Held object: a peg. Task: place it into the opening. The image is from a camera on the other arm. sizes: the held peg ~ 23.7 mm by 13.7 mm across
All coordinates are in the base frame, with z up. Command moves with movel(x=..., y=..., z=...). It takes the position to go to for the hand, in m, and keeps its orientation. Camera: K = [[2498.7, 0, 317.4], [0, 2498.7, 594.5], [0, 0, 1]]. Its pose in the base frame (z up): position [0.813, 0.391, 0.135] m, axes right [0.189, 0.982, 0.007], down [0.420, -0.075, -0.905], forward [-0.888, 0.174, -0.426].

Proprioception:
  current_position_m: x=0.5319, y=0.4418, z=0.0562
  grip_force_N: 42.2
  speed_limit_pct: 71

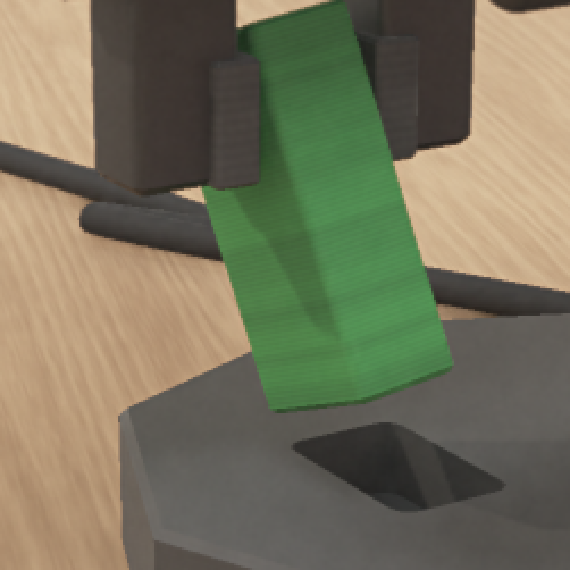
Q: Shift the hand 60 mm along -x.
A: movel(x=0.4719, y=0.4418, z=0.0562)

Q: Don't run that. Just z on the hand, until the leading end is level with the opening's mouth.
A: movel(x=0.5319, y=0.4418, z=0.0457)
